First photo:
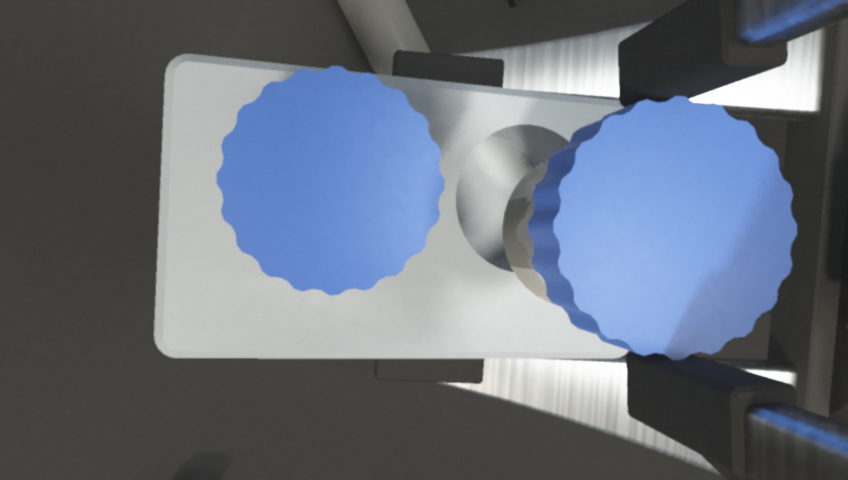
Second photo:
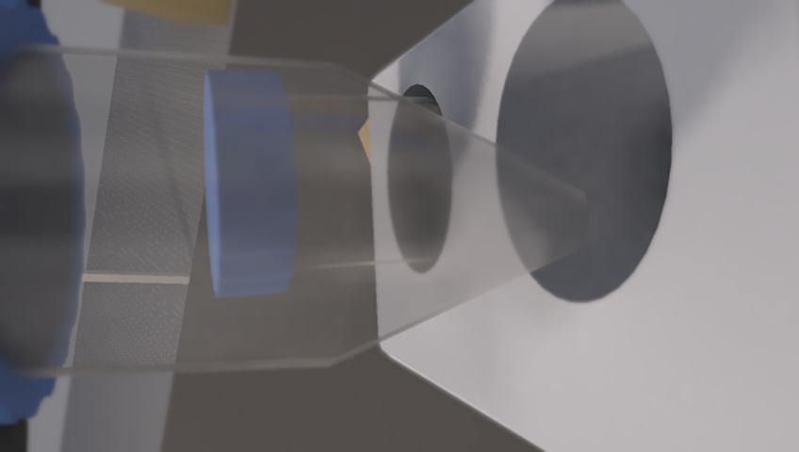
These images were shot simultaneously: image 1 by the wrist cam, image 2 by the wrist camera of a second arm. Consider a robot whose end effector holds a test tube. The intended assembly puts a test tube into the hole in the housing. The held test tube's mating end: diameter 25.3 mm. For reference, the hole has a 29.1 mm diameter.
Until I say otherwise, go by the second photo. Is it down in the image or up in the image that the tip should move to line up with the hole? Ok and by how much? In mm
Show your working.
Tip at (572, 217), hole at (564, 150)
Gap along the axis ≈ 0.4 mm
Pushed straight in, it lands at (576, 217)
Its miss has a component of 66.9 px down in the image
Scale that way ≈ 10.63 px/mm
Offset = 66.9 / 10.63 = 6.3 mm
Final answer: up, 6.3 mm
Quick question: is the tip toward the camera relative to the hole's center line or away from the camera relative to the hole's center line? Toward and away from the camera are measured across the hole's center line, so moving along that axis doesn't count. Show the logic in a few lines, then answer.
The second photo: tip at (572, 217), hole at (564, 150)
The first photo: tip at (531, 232), hole at (526, 199)
Let g be the gap along the axis, d the offset away from the second photo's camera, and s the offset downward in the second photo
s ≈ 6.3 mm
In the second photo it looks -0.7 mm out along the axis: 0.84 g + 0.54 d - 0.03 s = -0.7
In the first photo it looks 1.2 mm out along the axis: 0.4 g - 0.91 d - 0.09 s = 1.2
Solving: g = 0.5 mm, d = -1.7 mm
Final answer: toward
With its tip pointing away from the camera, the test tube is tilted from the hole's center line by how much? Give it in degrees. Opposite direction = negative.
-6
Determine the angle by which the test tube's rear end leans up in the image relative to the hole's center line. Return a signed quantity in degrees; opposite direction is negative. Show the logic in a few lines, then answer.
Tip at (572, 217)
30 mm back along its center line: (240, 213)
If it were straight, that would be at (242, 232)
The difference has a component of 17.6 px up in the image
At about 12.36 px/mm, that's 17.6 / 12.36 = 1.4 mm
Its rear end leans asin(1.4 / 30) = 3° that way, so its tip points down in the image
Final answer: 3
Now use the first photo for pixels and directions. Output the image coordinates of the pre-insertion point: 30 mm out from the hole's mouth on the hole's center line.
(604, 199)
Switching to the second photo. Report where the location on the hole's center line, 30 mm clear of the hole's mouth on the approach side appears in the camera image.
(242, 153)
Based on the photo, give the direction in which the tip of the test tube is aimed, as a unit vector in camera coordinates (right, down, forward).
[0.97, 0.01, 0.23]
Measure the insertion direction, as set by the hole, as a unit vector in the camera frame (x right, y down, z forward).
[0.95, -0.05, 0.32]
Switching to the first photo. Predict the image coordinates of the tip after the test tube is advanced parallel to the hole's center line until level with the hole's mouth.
(531, 232)
